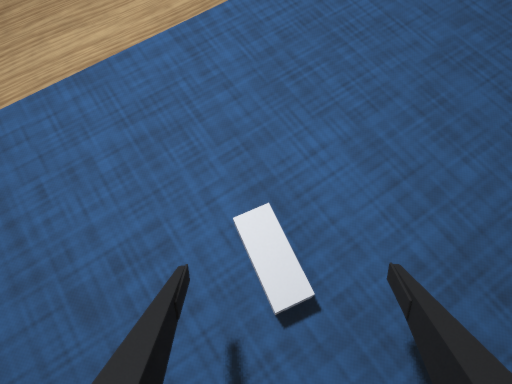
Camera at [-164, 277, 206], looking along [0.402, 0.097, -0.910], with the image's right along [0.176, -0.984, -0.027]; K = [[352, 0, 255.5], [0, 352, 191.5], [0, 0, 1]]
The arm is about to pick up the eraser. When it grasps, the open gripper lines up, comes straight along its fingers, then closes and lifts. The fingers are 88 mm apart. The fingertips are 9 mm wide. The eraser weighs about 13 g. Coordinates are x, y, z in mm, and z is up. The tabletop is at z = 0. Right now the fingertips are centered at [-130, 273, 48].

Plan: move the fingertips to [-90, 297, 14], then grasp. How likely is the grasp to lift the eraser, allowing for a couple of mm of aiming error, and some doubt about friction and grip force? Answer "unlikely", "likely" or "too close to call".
too close to call

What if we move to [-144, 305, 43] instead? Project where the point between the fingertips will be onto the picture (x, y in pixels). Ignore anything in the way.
[211, 292]

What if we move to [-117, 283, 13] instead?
[268, 258]

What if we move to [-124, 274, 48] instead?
[287, 257]

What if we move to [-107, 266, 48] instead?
[308, 225]

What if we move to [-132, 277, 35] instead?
[277, 280]

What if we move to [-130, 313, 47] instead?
[200, 257]
